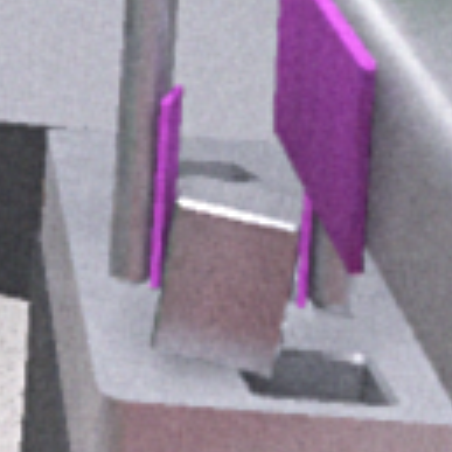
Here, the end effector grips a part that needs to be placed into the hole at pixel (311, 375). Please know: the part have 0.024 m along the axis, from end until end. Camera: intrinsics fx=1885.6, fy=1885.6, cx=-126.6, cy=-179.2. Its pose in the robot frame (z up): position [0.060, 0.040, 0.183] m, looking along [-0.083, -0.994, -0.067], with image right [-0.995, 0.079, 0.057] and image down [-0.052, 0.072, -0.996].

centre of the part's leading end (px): (217, 345)
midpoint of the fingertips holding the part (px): (231, 284)
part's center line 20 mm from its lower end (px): (238, 223)
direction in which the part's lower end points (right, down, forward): [-0.16, 0.98, 0.08]
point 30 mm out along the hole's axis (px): (326, 184)
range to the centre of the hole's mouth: 31.1 cm
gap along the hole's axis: 1.2 mm
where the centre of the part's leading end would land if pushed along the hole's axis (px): (216, 353)
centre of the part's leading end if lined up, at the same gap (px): (312, 367)

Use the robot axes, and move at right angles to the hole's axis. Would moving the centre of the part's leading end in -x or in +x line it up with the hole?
-x

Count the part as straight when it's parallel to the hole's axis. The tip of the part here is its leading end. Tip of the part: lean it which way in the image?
Right

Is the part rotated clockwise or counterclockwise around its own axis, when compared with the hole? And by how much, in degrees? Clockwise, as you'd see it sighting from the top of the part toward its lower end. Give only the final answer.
clockwise, 13 deg

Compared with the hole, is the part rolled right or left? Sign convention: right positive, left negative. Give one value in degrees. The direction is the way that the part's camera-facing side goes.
-13

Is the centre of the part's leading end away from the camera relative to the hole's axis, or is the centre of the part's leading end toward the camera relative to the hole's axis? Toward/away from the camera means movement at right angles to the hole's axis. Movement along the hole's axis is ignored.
away

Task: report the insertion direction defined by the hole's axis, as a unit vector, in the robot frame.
[0.00, 0.00, -1.00]

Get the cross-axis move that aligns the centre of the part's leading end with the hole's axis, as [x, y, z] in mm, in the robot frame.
[-12.8, 8.5, 0.0]
